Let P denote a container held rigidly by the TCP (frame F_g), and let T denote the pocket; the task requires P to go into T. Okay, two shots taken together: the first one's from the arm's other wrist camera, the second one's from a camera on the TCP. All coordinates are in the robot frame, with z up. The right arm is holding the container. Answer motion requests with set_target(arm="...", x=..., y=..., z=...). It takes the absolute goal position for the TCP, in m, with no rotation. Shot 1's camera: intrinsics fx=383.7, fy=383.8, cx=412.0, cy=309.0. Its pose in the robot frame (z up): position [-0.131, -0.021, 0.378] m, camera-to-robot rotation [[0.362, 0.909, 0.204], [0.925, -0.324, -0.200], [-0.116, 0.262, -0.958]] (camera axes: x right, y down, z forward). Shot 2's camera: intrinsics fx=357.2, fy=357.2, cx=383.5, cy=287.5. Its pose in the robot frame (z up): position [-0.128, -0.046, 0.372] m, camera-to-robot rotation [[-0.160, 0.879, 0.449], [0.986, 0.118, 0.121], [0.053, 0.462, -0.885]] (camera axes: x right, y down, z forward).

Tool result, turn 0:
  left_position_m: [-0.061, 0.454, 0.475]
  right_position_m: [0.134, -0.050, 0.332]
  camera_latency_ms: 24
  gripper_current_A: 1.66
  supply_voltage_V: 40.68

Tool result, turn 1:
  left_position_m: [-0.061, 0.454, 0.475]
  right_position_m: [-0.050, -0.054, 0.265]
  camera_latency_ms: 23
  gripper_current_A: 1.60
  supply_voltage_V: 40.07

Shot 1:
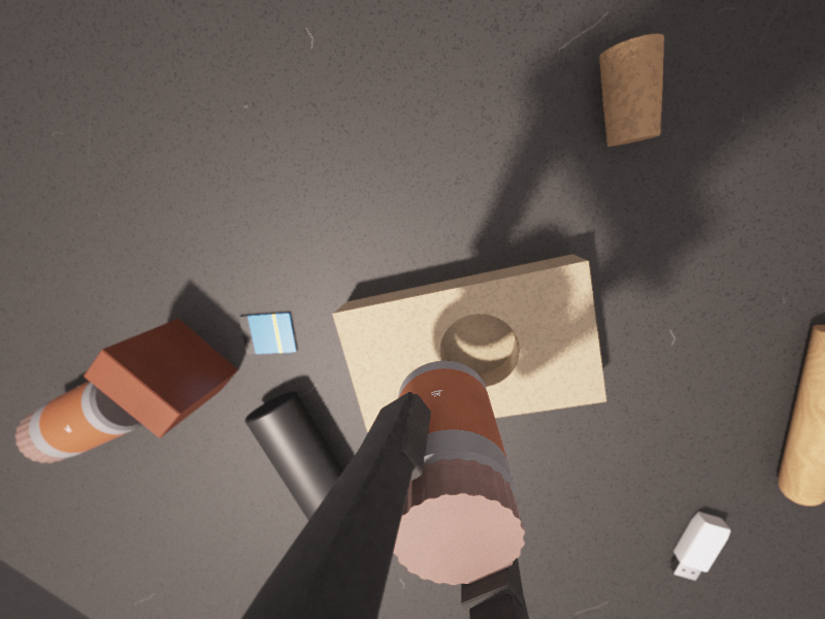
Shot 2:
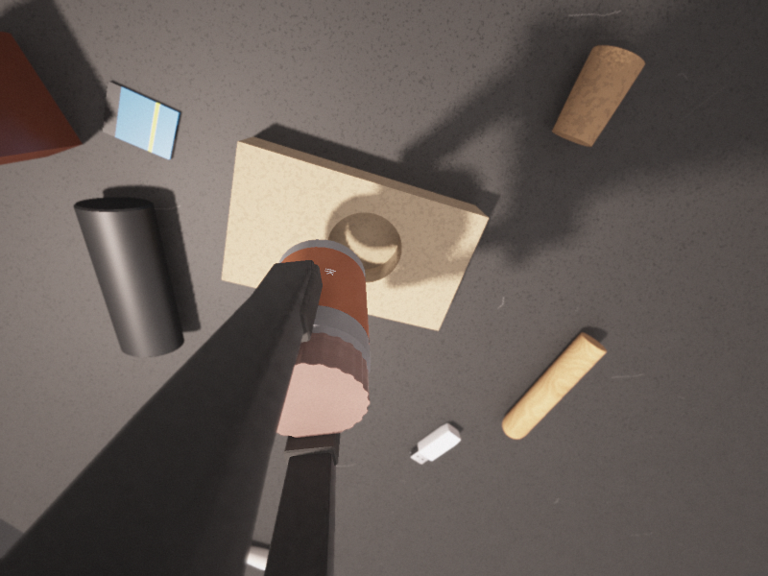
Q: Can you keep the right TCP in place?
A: set_target(arm="right", x=-0.050, y=-0.054, z=0.265)

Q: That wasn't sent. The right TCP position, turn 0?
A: [0.134, -0.050, 0.332]

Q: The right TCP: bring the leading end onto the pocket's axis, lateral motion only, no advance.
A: set_target(arm="right", x=-0.052, y=-0.035, z=0.265)
